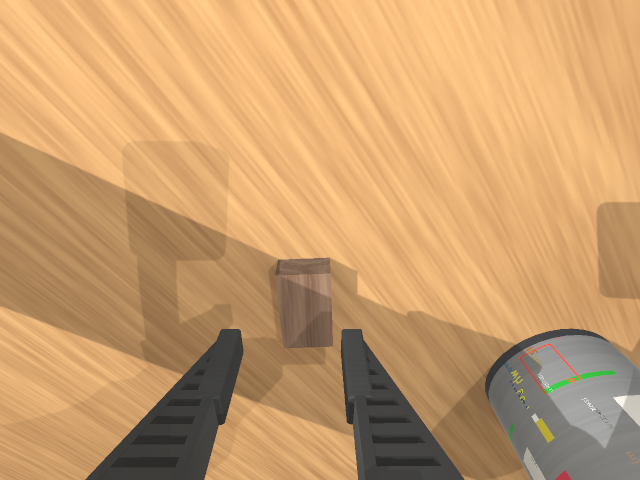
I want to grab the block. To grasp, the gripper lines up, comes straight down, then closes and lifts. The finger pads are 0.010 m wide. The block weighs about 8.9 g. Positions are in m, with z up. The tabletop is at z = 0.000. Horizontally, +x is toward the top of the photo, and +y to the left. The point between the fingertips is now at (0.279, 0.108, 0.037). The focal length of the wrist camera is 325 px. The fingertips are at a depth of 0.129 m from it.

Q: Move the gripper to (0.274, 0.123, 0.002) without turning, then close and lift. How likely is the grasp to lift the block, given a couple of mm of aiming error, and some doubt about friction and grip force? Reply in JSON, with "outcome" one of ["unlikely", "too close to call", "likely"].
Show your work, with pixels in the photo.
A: Open fingertips: (226, 298) and (304, 298)
Their height above the table: 0.002 m
Way in: a finger hits the block at (305, 302).
Answer: {"outcome": "unlikely"}
